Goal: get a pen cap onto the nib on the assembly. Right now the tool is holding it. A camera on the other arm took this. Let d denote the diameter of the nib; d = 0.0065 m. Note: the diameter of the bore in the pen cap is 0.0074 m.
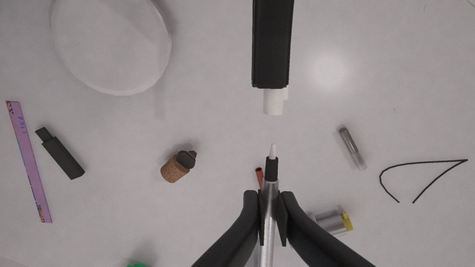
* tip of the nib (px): (273, 143)
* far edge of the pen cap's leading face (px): (272, 111)
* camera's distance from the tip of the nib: 14.0 cm
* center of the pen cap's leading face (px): (272, 113)
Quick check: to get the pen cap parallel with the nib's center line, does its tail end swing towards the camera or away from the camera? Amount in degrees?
towards, 3°
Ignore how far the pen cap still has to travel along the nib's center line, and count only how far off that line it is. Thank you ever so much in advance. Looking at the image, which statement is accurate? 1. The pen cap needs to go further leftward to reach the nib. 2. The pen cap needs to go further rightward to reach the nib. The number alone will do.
2
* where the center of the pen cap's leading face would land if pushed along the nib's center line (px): (270, 141)
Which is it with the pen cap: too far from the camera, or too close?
Too far from the camera, 3.3 mm.
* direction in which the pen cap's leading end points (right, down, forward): [-0.01, 0.96, 0.27]
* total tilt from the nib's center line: 3°
